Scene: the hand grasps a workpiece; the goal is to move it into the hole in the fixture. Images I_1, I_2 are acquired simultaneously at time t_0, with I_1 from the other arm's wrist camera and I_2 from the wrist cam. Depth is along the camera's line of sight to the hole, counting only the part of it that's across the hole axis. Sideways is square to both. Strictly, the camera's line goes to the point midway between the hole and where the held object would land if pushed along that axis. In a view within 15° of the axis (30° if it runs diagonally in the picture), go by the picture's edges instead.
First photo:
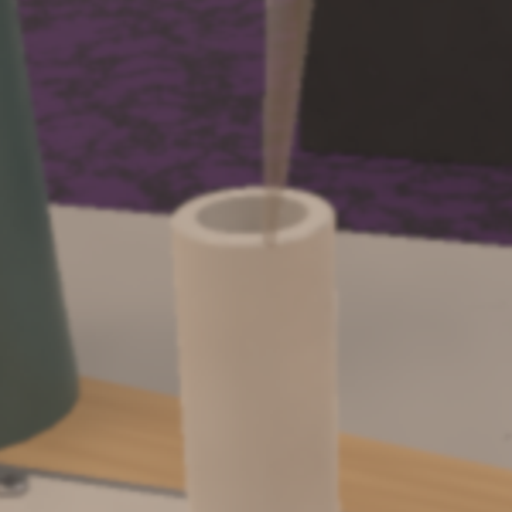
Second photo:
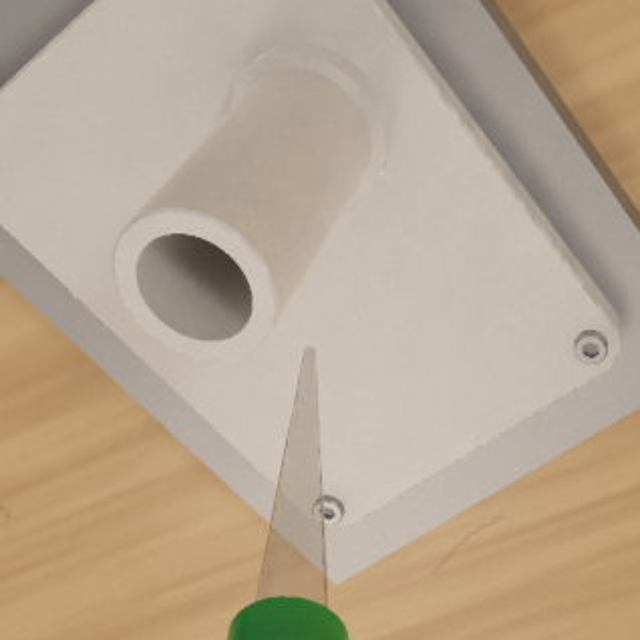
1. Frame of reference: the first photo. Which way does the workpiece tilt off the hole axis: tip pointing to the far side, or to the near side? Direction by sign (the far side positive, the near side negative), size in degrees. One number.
11
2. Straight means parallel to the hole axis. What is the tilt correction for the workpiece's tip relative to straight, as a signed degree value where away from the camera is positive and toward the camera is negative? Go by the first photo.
-11°
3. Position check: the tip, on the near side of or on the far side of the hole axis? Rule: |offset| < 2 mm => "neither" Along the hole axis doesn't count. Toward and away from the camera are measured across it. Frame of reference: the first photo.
Near side
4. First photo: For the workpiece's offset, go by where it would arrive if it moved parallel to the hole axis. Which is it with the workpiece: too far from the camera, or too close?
Too close to the camera, 14.3 mm.
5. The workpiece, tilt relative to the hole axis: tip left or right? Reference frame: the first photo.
Left
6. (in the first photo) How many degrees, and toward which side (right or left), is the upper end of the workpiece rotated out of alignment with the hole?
5° to the right
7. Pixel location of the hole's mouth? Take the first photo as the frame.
(252, 214)
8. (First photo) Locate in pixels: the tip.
(269, 243)
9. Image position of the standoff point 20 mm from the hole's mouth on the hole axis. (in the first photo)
(245, 48)
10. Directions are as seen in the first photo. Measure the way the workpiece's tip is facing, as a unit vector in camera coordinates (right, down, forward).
[0.01, 0.80, 0.60]
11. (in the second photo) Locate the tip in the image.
(310, 351)
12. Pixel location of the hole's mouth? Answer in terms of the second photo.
(194, 289)
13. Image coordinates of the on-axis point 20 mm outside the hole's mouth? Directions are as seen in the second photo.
(134, 371)
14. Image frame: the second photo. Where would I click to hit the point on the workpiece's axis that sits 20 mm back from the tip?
(303, 441)
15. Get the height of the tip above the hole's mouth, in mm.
1.6
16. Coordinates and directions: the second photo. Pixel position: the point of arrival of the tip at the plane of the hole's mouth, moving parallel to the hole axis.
(313, 345)
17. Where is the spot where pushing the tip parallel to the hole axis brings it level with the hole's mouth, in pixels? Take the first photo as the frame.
(270, 257)
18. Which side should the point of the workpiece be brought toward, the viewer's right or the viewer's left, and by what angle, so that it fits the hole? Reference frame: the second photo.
The viewer's right, 10°
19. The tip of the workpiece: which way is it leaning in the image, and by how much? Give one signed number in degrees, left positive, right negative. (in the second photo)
10°
